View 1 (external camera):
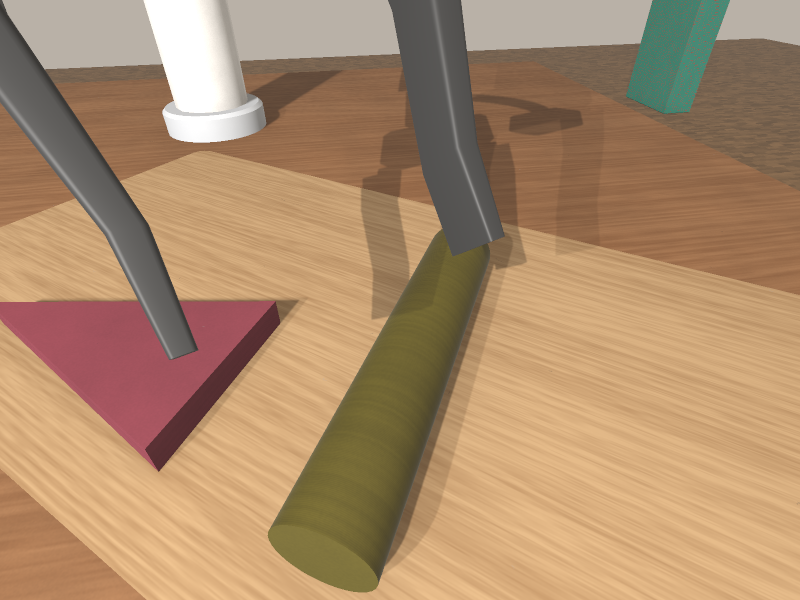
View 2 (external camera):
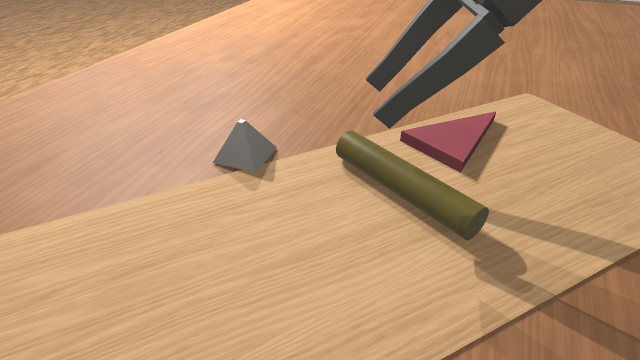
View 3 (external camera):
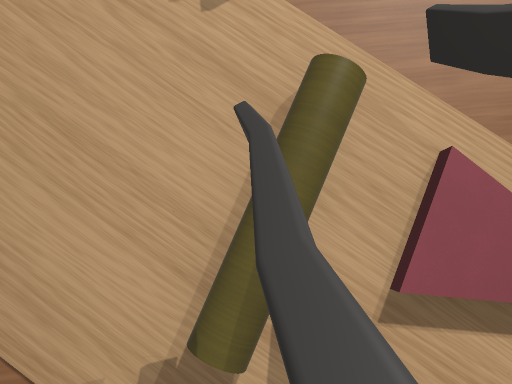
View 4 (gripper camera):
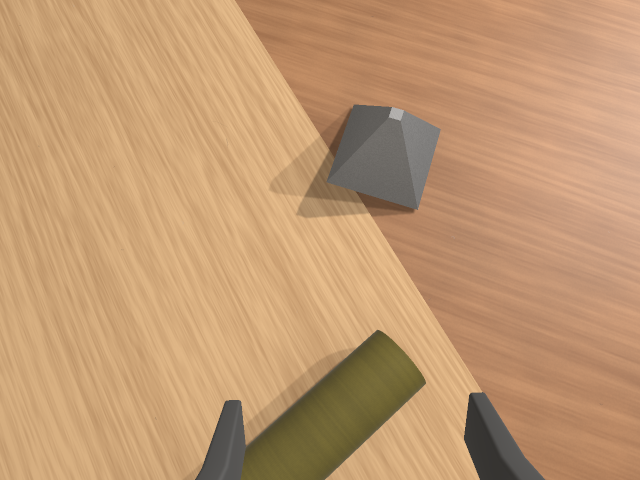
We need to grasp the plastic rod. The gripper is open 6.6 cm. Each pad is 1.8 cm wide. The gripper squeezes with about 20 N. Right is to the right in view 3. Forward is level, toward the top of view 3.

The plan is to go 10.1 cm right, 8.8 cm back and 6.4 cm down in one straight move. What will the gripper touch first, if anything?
The triangular block
